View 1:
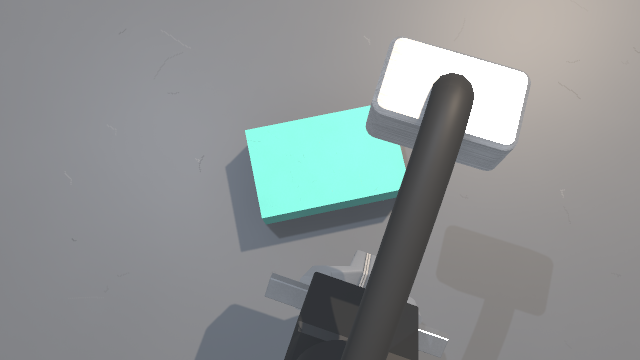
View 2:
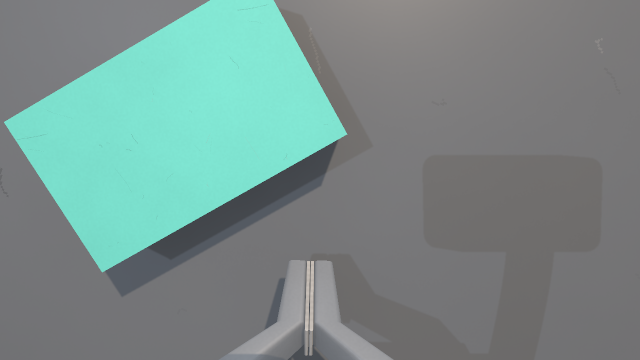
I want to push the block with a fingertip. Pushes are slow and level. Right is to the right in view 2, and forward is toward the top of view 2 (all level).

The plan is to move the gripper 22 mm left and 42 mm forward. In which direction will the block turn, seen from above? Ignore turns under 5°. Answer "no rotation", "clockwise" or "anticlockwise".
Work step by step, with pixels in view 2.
The push goes from (310, 273) to (241, 145).
In view 2, it goes mostly up.
The center of mass is at (192, 128).
The push's line passes right of the center of mass.
Pushing up, right of the center of mass, turns it counterclockwise.
Answer: anticlockwise
